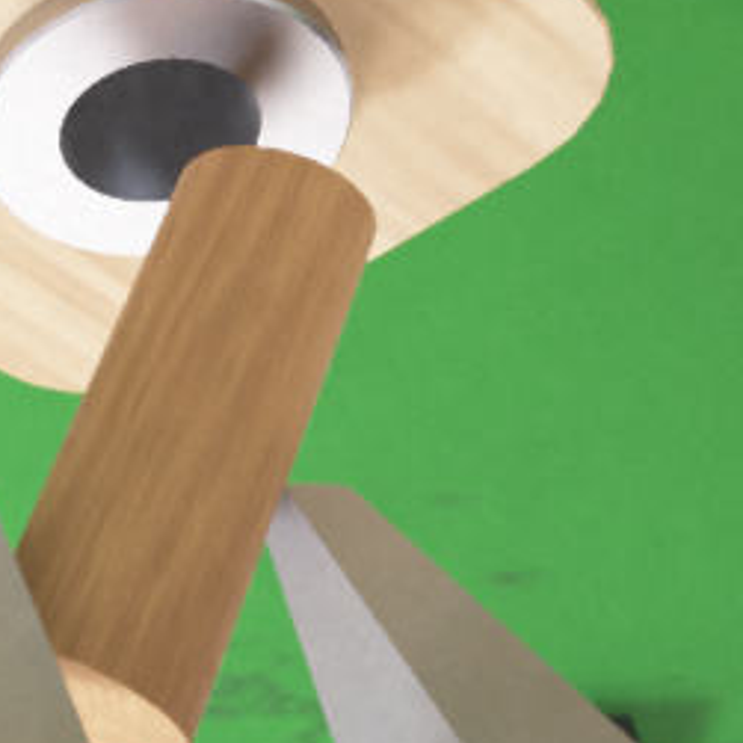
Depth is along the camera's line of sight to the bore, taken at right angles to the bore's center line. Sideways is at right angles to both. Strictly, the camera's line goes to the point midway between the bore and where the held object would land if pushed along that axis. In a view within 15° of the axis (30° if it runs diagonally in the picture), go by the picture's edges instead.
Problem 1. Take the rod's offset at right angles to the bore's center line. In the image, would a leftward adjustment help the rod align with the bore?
Yes

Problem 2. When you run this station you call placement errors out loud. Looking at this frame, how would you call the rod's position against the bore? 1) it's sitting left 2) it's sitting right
2

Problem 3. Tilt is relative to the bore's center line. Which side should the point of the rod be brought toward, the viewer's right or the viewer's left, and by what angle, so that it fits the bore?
The viewer's left, 26°

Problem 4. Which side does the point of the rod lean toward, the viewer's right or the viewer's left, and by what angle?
The viewer's right, 26°

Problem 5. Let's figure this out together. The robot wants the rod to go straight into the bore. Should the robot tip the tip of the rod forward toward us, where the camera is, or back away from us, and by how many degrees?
Back away from us, 4 degrees.
